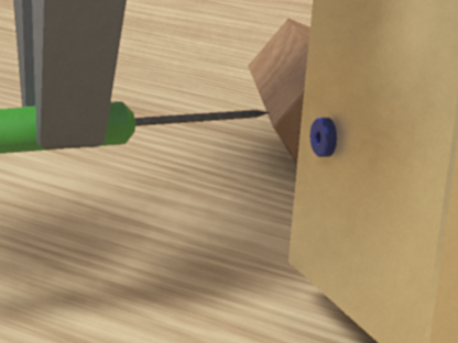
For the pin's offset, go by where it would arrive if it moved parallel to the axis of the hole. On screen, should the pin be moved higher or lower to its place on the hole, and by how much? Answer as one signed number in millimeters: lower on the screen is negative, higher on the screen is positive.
-5.5 mm

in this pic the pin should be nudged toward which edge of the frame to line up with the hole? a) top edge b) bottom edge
b

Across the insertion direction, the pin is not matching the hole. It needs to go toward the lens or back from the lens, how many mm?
Toward the lens, 5.4 mm.

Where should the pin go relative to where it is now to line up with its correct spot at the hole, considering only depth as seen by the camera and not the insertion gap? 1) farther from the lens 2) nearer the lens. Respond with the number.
2

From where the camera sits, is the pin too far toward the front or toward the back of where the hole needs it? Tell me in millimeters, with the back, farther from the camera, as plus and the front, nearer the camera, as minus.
+5.4 mm

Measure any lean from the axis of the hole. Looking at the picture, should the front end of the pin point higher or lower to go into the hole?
lower
